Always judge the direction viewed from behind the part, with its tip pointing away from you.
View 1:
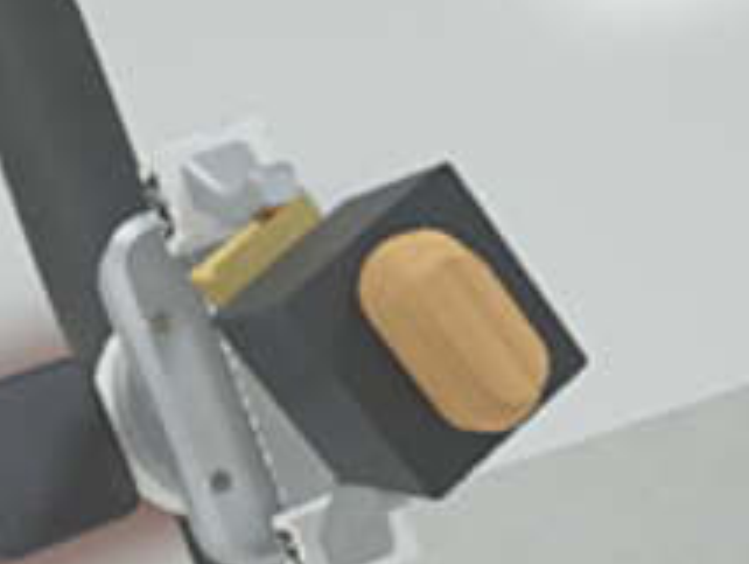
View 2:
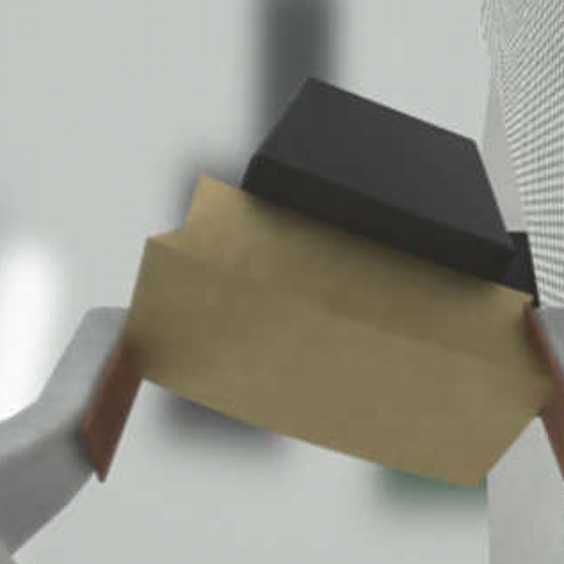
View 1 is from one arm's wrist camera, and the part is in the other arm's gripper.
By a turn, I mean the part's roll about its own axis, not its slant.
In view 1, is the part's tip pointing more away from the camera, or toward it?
toward
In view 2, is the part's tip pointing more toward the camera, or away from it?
away
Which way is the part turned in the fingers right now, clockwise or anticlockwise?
clockwise
